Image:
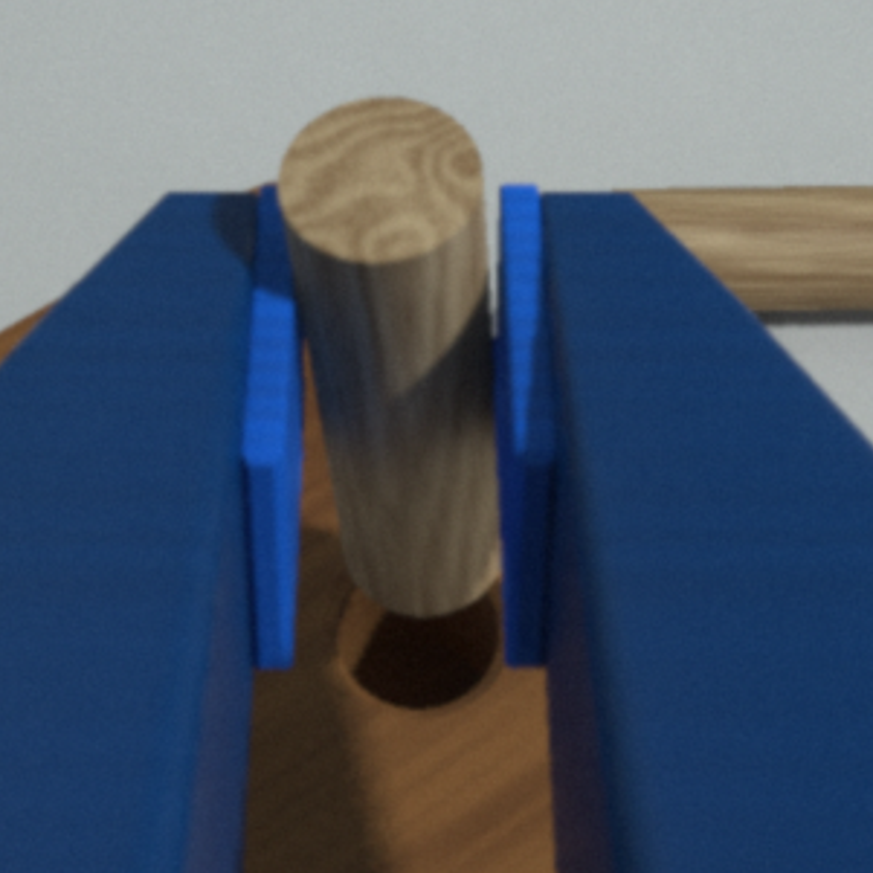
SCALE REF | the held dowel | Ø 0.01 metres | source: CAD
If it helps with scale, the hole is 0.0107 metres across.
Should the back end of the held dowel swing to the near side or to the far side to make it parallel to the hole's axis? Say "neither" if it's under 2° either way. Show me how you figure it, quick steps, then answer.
If it were straight, the held dowel would be seen about 23° from end-on
It's seen about 28° from end-on
Its back end leans 28 - 23 = 5° to the far side, so its bottom points to the near side
=> near side
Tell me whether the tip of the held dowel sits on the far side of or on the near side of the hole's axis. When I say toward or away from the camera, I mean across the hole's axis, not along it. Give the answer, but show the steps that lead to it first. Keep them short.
Bottom at [424, 540], hole at [418, 625]
Gap along the axis ≈ 11.6 mm
Pushed straight in, it lands at [423, 612]
Its miss has a component of 13.2 px to the far side
Scale that way ≈ 14.65 px/mm
Offset = 13.2 / 14.65 = 0.9 mm
=> far side
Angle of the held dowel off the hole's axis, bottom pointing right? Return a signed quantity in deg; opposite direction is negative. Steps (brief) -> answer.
Bottom at [424, 540]
30 mm back along its center line: [390, 262]
If it were straight, that would be at [430, 300]
The difference has a component of 40.7 px left
At about 19.8 px/mm, that's 40.7 / 19.8 = 2.1 mm
Its back end leans asin(2.1 / 30) = 4° that way, so its bottom points right
=> 4
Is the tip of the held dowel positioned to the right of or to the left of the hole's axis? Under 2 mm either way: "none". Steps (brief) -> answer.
Bottom at [424, 540], hole at [418, 625]
Gap along the axis ≈ 11.6 mm
Pushed straight in, it lands at [423, 612]
Its miss has a component of 5.0 px right
Scale that way ≈ 15.38 px/mm
Offset = 5.0 / 15.38 = 0.3 mm
=> none
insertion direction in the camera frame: [0.00, 0.56, 0.83]
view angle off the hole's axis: 21°
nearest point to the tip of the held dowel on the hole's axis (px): [419, 554]
